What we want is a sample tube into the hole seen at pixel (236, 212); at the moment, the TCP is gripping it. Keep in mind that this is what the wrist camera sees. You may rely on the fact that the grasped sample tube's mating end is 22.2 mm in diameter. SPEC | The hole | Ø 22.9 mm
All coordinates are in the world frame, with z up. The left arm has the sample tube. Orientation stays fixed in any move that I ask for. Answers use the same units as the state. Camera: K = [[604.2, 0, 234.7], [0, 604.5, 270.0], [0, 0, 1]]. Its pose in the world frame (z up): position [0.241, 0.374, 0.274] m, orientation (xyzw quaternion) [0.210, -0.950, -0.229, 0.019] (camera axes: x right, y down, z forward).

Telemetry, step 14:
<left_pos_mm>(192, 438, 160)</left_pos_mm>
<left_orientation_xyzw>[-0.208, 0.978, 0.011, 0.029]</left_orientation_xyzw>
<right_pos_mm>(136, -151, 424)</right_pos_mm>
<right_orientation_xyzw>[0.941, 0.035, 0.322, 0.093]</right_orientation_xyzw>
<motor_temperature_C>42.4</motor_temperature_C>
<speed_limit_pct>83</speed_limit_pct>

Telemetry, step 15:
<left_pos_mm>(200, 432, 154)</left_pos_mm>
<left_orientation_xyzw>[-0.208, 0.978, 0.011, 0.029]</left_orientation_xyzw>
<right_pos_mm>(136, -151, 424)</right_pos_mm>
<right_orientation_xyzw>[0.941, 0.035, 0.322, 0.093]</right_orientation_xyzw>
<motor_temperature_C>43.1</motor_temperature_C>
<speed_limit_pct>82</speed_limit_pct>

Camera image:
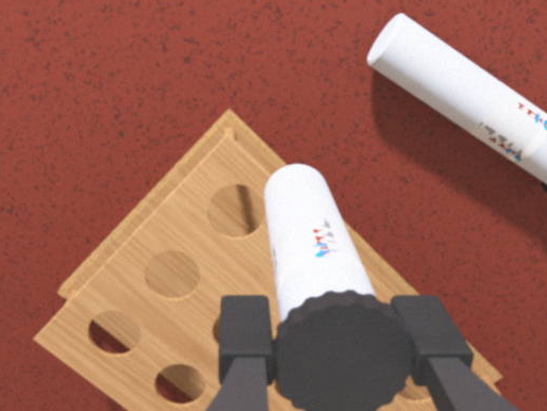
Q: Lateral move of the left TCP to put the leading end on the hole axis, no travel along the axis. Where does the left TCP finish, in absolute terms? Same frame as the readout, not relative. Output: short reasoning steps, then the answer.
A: Now at (200, 432, 154)
Move by (13, 22, 2)
x: 200 + 13 = 213
y: 432 + 22 = 454
z: 154 + 2 = 156
=> (213, 454, 156)
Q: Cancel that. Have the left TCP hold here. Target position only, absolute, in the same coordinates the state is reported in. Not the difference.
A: (200, 432, 154)
